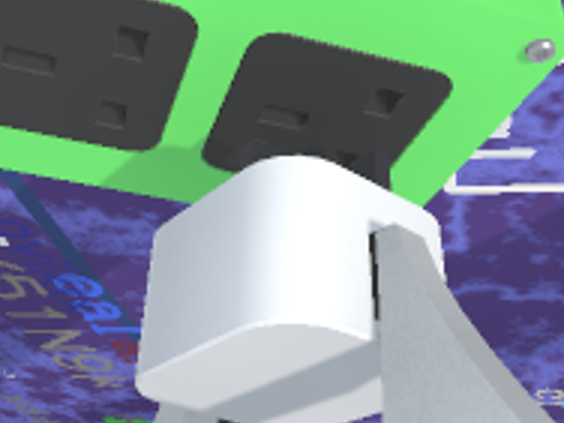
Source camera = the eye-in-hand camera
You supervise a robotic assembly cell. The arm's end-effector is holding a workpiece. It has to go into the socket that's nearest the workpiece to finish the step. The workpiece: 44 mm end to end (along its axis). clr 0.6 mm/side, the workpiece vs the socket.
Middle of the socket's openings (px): (319, 125)
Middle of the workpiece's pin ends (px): (294, 163)
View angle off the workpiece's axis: 55°
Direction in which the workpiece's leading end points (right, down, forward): [0.01, -0.81, 0.59]
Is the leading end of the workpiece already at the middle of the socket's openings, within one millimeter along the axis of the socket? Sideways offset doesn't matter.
No
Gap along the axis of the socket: 11 mm
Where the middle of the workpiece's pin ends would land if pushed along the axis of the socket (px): (294, 119)
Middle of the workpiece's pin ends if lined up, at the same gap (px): (319, 168)
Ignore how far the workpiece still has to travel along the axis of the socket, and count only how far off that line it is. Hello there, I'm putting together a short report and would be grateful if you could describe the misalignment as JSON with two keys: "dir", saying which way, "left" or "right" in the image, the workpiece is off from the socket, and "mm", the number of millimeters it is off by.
{"dir": "left", "mm": 5}
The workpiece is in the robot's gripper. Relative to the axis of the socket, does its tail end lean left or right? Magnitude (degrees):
0°
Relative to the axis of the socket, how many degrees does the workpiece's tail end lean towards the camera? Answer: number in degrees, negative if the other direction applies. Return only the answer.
0
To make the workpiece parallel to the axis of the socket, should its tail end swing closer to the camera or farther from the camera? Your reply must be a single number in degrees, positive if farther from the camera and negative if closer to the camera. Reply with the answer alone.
0
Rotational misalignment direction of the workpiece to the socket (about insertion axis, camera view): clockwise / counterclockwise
clockwise
